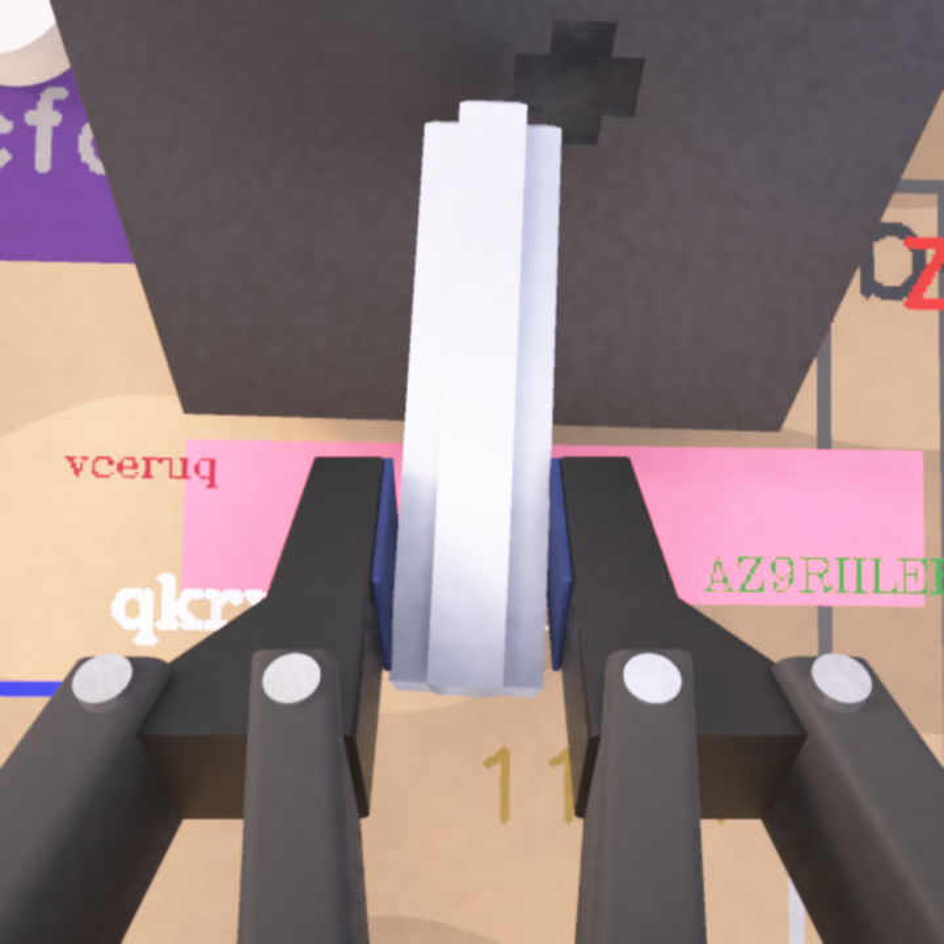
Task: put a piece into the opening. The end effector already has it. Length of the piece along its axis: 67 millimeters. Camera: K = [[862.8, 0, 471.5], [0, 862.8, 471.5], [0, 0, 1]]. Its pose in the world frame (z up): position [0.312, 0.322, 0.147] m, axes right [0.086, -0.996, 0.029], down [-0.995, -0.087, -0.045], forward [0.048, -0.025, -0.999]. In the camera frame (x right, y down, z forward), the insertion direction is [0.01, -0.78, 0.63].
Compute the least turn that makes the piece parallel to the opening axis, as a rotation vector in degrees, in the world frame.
[-1, 28, 1]
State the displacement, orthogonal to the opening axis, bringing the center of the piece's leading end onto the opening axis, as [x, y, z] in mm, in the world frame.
[1.4, -10.9, 1.1]
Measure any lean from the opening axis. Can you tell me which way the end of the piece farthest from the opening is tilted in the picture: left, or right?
Left
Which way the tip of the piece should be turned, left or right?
It should be turned to the left.
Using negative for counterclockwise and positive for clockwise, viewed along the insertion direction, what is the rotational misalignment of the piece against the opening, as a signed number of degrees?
-2.3°
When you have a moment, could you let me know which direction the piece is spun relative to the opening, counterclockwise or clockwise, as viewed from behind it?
Counterclockwise
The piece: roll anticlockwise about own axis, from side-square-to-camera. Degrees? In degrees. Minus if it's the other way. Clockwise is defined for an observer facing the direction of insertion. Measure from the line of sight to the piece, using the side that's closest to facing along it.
1.0
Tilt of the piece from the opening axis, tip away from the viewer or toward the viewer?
Toward
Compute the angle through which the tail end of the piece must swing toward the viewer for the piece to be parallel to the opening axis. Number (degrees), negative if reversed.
27.0
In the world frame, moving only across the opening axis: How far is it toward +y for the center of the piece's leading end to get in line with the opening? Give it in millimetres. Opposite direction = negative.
-10.9
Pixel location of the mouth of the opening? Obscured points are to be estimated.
[576, 85]
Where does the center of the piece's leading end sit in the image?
[493, 137]
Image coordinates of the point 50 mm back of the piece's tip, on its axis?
[473, 539]
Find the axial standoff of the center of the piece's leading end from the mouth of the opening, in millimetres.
10.9 mm
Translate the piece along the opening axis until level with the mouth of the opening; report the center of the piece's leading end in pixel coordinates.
[492, 92]
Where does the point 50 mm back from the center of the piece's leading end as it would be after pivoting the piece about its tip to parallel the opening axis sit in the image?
[499, 443]
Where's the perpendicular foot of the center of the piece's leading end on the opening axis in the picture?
[582, 130]
